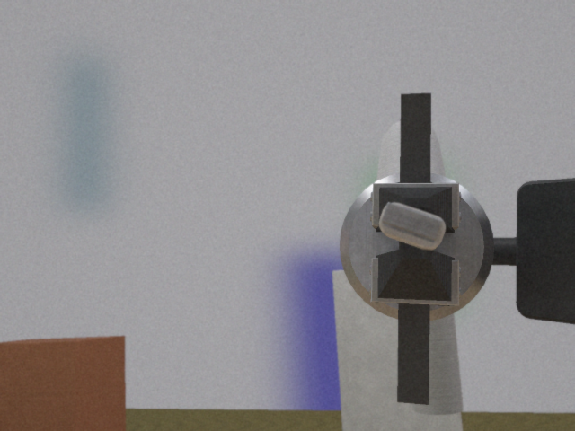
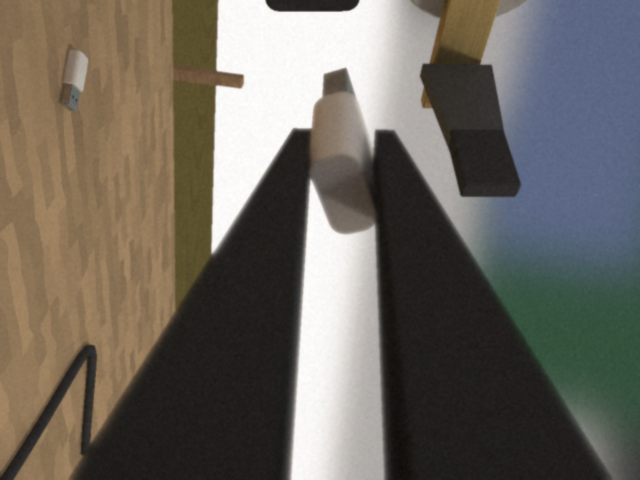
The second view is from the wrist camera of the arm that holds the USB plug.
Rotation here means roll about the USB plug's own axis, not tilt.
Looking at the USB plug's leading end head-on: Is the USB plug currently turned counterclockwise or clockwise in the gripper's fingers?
Clockwise

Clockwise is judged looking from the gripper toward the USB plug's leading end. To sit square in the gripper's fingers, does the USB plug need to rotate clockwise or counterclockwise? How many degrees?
Clockwise, 19 degrees

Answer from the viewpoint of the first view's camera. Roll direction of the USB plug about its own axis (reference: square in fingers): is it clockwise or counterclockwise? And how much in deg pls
Clockwise, 19 degrees
